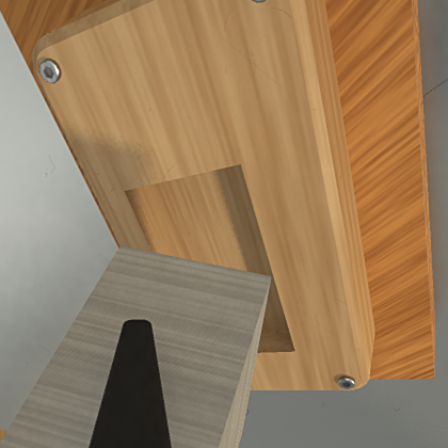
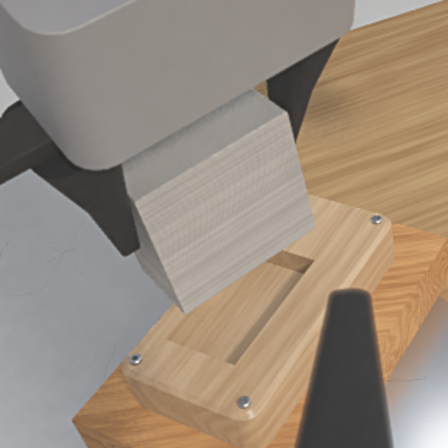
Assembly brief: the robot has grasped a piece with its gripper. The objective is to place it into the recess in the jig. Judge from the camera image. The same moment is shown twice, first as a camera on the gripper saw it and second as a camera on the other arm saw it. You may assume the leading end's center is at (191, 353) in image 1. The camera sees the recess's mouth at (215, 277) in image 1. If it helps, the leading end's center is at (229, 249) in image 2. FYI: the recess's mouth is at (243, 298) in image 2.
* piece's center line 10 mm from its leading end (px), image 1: (176, 389)
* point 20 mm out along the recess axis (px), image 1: (190, 332)
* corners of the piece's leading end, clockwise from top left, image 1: (123, 246), (269, 276), (241, 430), (140, 403)
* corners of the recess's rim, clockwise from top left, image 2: (250, 240), (314, 260), (234, 365), (166, 339)
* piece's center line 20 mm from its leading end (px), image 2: (213, 204)
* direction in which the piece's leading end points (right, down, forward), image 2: [0.11, 0.68, 0.73]
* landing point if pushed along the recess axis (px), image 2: (245, 301)
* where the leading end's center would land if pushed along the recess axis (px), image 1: (223, 279)

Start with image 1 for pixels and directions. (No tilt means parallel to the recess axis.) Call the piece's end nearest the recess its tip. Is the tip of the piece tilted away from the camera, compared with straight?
No

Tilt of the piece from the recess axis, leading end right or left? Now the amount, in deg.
2° left

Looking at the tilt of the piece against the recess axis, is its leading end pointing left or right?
left

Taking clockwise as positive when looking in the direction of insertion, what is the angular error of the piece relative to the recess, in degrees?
23°

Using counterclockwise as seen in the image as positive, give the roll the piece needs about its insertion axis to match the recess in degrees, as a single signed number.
23
